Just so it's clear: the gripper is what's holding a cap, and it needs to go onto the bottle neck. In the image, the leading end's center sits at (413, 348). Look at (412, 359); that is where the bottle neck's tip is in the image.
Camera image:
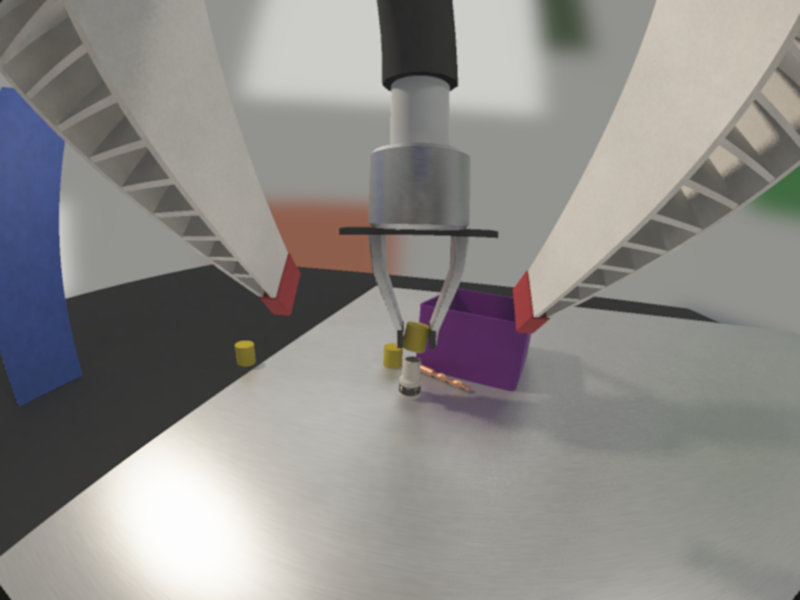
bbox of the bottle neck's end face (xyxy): [403, 355, 421, 363]
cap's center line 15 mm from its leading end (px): (416, 333)
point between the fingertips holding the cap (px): (416, 343)
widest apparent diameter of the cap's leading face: 24 px
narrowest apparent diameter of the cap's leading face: 7 px
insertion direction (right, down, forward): [-0.06, 0.97, 0.22]
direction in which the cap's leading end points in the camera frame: [-0.22, 0.97, 0.13]
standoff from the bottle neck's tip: 1.07 cm
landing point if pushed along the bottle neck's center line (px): (412, 359)
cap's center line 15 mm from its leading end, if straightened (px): (414, 333)

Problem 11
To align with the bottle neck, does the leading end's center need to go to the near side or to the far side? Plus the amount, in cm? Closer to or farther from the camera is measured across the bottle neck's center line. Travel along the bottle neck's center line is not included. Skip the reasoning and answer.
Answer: 0.08 cm to the near side

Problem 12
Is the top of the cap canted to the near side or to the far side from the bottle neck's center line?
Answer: far side

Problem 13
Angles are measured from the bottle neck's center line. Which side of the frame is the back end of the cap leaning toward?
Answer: Right

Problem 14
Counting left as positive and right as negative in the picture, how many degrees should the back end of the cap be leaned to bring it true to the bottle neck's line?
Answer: 9°
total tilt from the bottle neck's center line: 10°
